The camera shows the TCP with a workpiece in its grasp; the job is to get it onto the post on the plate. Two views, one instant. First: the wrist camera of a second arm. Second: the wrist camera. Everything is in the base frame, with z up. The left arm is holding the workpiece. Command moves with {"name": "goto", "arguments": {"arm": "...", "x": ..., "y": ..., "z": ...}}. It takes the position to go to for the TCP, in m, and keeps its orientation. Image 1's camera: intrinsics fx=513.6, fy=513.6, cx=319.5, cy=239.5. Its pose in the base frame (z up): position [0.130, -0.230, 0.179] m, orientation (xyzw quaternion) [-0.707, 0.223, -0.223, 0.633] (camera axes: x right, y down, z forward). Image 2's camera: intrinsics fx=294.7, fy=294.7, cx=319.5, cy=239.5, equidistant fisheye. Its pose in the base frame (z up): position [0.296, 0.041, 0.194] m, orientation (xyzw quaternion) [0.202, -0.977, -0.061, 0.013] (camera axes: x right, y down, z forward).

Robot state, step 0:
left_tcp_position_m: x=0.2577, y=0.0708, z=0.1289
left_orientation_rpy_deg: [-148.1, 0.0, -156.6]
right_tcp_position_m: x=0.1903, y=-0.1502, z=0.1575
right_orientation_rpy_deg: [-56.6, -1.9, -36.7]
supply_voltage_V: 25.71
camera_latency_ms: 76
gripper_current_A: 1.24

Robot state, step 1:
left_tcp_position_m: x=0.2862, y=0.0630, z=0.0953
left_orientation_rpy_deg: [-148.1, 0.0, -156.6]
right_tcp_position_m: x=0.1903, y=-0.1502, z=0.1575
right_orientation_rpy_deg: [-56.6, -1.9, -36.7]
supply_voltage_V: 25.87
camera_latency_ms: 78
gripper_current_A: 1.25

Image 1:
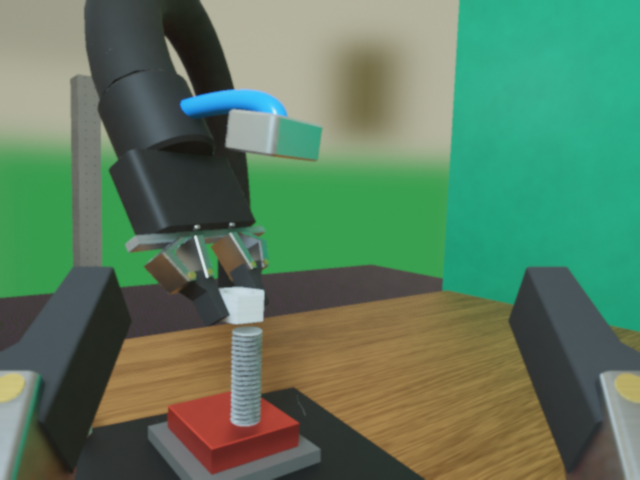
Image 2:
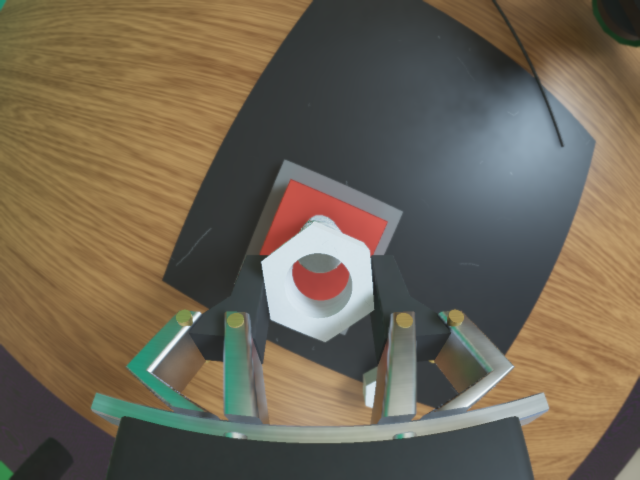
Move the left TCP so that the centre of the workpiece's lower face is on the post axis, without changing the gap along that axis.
{"name": "goto", "arguments": {"arm": "left", "x": 0.2895, "y": 0.0559, "z": 0.0953}}

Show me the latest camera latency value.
78 ms
